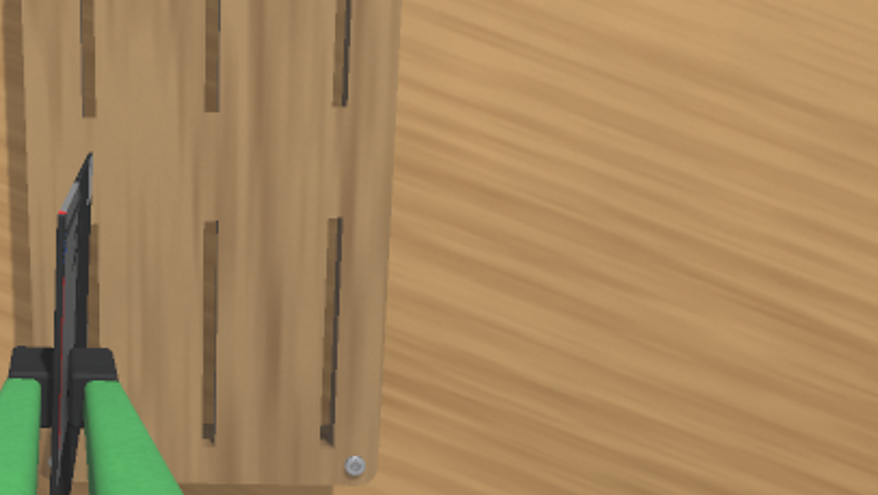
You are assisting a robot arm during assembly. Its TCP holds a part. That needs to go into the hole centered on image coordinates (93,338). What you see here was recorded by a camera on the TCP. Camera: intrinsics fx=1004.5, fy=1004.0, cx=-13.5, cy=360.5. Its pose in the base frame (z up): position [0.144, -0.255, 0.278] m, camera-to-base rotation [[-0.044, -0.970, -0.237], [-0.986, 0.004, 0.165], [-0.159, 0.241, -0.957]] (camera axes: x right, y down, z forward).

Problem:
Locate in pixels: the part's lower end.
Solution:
[86, 282]
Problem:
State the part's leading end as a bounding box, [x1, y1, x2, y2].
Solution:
[80, 159, 93, 397]
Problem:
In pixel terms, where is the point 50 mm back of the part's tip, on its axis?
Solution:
[71, 347]
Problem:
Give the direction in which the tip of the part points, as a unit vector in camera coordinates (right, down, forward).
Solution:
[0.14, -0.29, 0.95]
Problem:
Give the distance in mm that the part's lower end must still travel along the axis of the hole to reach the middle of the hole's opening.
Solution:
Hard to tell when looking along the axis: roughly 12 to 38 mm. A look from the side would settle it.
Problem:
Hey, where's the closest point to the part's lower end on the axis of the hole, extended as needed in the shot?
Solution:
[84, 372]
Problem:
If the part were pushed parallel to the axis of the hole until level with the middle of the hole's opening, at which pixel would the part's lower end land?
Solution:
[95, 259]
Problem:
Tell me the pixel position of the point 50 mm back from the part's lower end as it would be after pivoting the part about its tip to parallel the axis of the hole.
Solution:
[66, 333]
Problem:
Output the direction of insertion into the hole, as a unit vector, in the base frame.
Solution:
[0.00, 0.00, -1.00]
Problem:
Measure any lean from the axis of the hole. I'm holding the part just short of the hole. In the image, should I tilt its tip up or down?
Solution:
Down
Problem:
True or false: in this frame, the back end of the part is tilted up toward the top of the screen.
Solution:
False
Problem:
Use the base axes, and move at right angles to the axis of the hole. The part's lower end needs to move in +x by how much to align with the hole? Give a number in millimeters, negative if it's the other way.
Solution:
-19.7
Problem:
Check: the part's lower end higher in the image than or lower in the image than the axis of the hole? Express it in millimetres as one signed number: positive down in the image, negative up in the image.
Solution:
-19.7
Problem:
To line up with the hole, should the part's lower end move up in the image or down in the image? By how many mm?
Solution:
down, 19.7 mm
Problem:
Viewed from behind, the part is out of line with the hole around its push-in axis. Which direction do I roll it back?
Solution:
Counterclockwise
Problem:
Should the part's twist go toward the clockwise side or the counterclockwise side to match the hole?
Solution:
counterclockwise
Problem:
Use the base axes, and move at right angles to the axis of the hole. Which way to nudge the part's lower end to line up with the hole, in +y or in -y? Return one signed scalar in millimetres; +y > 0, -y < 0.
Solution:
0.9
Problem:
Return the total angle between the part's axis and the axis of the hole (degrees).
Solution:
3 deg
